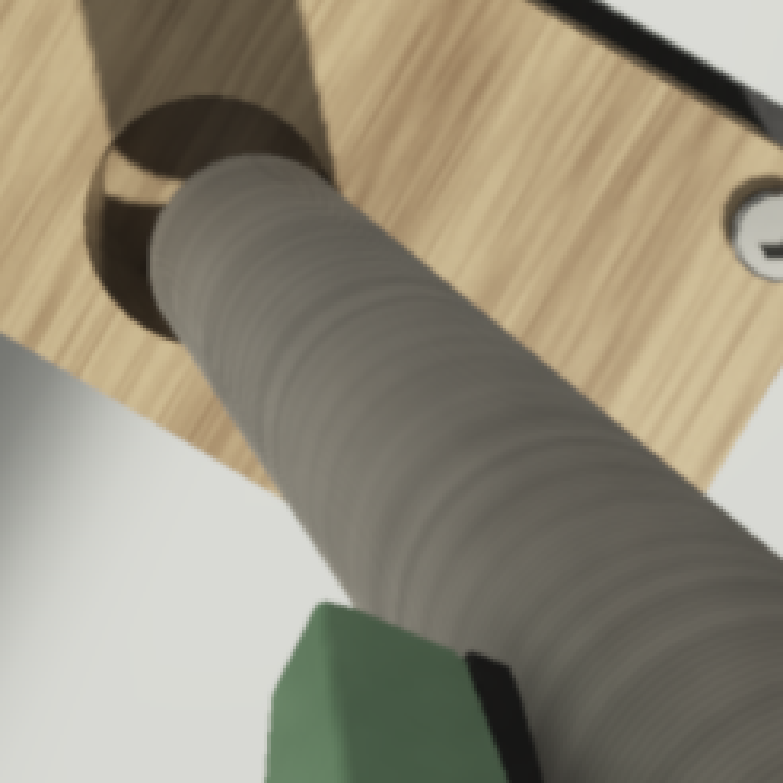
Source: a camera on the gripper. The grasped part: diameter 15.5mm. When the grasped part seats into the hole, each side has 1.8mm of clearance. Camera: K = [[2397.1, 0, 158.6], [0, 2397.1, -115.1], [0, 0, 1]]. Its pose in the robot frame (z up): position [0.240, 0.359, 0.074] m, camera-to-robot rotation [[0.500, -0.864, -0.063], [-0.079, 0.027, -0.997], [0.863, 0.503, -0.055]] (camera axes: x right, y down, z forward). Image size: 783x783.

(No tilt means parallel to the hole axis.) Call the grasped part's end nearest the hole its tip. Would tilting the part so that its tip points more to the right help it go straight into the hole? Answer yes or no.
yes
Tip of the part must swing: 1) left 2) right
2
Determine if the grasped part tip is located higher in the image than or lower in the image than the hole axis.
lower
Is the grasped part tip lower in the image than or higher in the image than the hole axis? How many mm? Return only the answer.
2.0 mm lower
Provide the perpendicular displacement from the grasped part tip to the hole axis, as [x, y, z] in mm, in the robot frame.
[0.0, 0.0, -4.0]
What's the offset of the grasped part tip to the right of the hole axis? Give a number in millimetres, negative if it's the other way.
3.5
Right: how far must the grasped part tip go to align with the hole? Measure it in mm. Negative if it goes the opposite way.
-3.5
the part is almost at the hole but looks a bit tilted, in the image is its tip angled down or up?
its tip is angled up.
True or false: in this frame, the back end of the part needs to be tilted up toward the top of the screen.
True
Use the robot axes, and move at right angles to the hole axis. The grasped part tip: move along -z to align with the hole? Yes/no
yes
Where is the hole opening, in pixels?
(209, 221)
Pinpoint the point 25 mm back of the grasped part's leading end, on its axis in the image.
(329, 343)
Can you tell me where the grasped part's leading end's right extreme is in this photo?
(356, 255)
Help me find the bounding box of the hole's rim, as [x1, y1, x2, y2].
[84, 96, 335, 347]
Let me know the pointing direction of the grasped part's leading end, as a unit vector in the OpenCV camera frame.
[-0.15, -0.06, 0.99]
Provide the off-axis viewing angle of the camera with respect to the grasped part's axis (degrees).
17
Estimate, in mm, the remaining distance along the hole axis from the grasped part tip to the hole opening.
Can't tell exactly when looking along the axis: probably 0 to 13 mm. A side view would settle it.
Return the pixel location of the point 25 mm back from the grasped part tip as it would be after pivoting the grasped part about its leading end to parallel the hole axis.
(237, 331)
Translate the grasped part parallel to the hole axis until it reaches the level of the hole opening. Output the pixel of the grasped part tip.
(255, 249)
